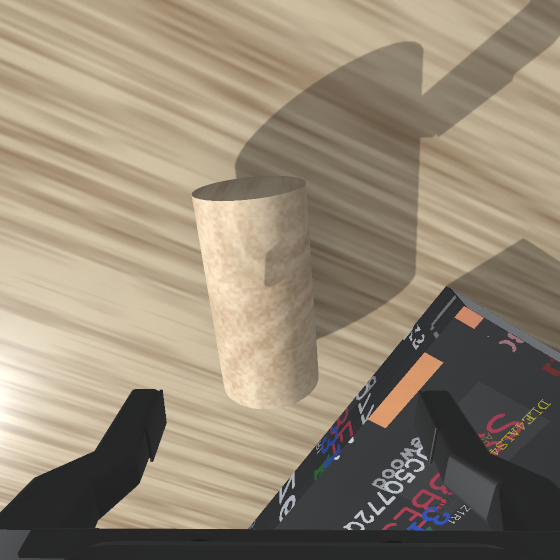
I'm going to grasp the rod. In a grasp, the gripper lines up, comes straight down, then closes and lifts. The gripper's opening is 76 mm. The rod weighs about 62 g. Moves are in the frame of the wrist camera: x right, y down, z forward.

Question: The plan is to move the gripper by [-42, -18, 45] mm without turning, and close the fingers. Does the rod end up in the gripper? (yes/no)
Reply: no
